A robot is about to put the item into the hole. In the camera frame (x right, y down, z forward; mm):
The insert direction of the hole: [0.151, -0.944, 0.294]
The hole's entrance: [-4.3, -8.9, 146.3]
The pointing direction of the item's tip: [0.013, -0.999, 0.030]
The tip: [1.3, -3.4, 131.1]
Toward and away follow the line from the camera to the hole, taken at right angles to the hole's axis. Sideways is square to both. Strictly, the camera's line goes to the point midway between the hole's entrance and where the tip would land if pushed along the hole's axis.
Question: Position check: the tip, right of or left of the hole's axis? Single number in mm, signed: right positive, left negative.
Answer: 6.2
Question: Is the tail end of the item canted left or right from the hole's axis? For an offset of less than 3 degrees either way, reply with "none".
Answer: right
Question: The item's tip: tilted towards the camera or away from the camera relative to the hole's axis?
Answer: towards
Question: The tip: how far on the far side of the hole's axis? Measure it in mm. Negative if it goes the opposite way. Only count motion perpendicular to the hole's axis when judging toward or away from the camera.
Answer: -13.3
